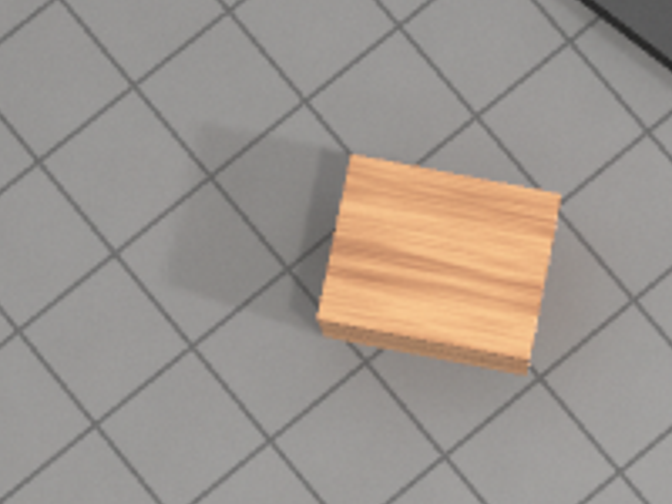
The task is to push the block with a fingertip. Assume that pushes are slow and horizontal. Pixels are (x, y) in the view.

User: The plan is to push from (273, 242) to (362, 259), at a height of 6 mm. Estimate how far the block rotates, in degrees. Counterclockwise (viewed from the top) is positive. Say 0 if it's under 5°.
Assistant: 0
